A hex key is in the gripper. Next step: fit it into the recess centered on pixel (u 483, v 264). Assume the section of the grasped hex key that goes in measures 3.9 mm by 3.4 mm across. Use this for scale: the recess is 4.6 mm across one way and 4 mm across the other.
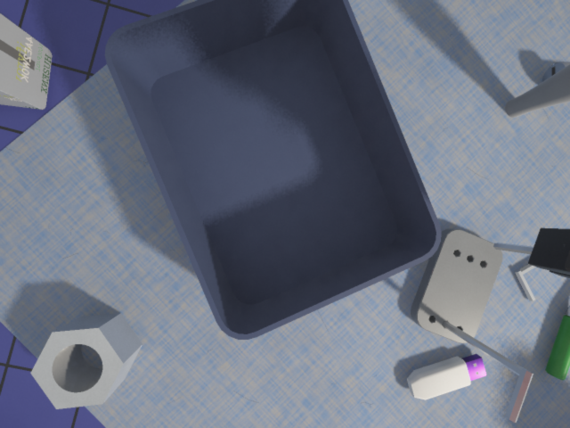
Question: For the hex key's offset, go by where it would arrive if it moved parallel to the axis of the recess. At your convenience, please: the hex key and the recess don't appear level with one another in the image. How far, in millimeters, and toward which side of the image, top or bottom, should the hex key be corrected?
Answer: Toward the bottom, 11.8 mm
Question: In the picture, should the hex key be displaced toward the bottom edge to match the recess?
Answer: Yes
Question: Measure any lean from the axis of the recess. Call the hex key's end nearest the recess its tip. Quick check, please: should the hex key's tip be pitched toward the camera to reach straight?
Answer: Yes
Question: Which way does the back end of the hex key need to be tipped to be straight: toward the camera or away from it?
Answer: The back end needs to be tipped away from the camera.
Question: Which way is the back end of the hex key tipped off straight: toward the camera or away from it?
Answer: The back end is tipped toward the camera.
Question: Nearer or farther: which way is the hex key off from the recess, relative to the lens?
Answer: Nearer
